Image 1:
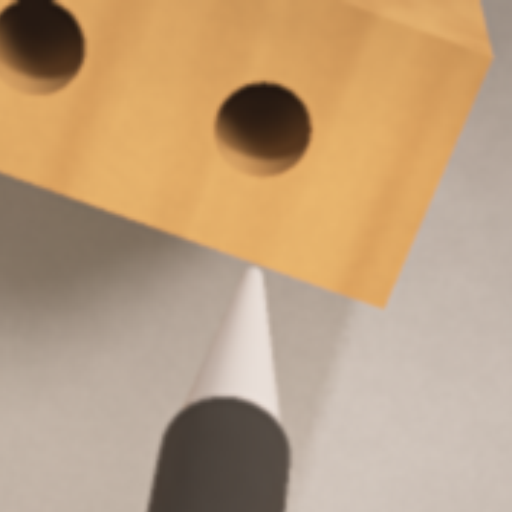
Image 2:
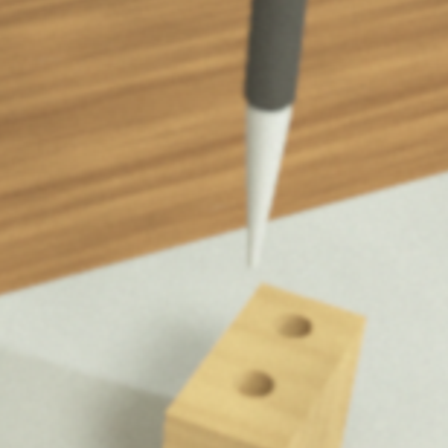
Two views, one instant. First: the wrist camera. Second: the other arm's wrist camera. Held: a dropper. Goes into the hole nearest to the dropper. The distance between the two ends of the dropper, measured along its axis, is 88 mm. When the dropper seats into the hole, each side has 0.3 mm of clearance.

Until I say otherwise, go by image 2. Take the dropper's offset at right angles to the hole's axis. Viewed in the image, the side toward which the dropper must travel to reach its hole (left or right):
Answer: Right

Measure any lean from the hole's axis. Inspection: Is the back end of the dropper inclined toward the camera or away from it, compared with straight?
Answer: The back end is inclined 3° away from the camera.

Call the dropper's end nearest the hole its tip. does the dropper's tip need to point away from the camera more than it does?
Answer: yes

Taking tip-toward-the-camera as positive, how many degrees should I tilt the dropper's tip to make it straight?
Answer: -3 degrees
